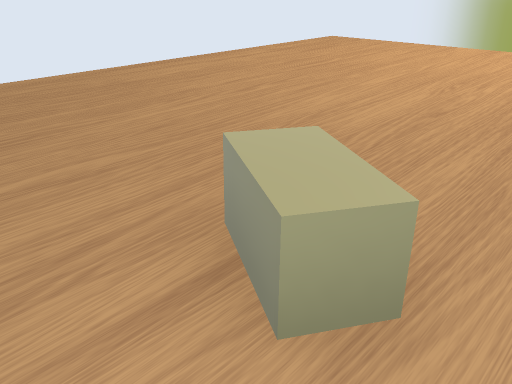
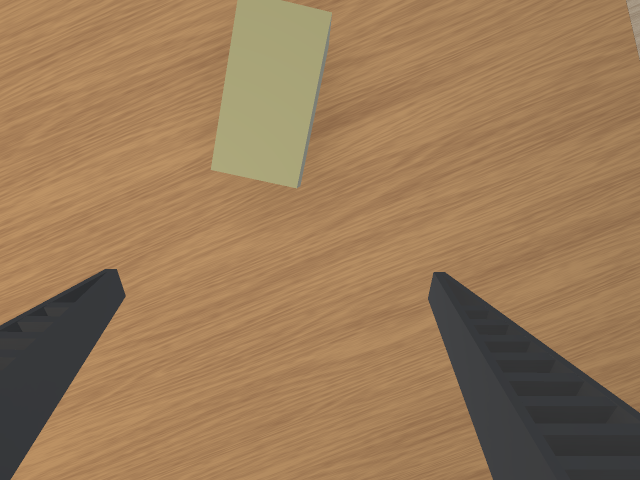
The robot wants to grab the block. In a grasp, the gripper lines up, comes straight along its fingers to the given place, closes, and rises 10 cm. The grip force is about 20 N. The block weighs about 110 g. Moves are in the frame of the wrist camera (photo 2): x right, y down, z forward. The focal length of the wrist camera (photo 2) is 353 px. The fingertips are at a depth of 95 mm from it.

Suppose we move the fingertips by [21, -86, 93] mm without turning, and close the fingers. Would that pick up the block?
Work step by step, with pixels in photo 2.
Open fingertips: [259, 99] and [415, 101]
Their height above the table: 11 mm
Way in: a finger hits the block at [245, 121].
Answer: No
